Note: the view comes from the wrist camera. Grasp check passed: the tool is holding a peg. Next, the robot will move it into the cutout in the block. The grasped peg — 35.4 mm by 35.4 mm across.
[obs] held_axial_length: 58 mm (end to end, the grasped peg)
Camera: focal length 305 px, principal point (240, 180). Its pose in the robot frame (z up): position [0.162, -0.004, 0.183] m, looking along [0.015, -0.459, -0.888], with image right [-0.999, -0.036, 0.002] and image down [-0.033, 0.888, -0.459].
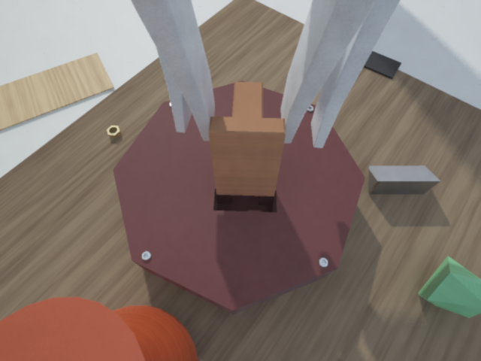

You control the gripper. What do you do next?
Tilt the peg's tail end 5° toward the viewer, pivoting on its tip. Move the peg 4.1 mm toward the viewer. Then push it straight in.
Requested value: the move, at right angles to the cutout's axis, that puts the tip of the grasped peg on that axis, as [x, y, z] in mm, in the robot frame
[-0.1, 4.1, 0.0]
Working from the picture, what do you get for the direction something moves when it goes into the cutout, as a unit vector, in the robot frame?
[0.00, 0.00, -1.00]
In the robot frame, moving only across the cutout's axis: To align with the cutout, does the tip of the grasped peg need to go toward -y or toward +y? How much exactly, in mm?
+y, 4.1 mm
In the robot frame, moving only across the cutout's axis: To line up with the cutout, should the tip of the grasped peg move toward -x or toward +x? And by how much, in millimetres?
-x, 0.1 mm
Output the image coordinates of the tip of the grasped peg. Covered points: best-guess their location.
(246, 172)
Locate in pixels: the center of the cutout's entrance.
(245, 183)
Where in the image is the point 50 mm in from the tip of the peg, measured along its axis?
(247, 117)
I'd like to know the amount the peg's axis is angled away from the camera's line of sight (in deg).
34°
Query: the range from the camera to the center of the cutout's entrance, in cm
20.3 cm
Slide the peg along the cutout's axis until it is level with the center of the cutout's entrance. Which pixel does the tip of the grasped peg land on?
(245, 177)
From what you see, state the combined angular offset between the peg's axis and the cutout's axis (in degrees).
5°
